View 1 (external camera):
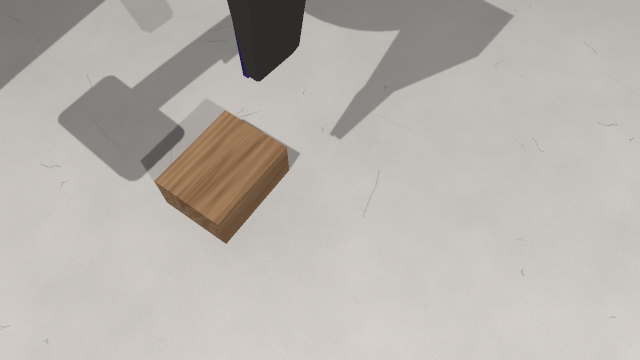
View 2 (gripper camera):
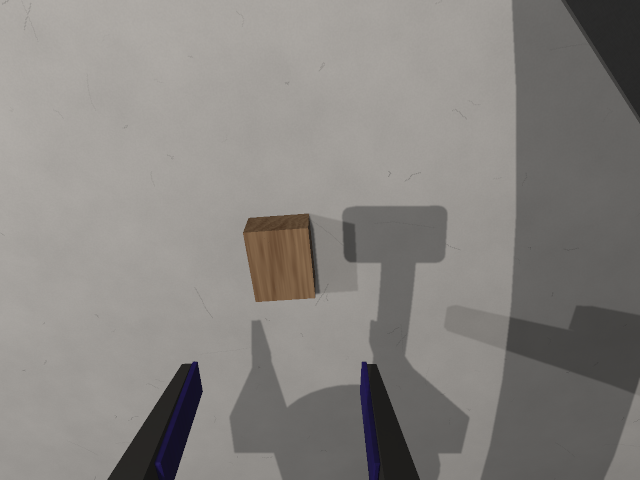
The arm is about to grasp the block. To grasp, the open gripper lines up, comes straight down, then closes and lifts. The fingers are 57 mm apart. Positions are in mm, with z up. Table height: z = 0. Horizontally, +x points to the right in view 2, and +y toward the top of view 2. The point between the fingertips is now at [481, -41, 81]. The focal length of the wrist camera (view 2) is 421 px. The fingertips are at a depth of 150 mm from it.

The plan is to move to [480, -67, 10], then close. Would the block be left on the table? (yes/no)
yes
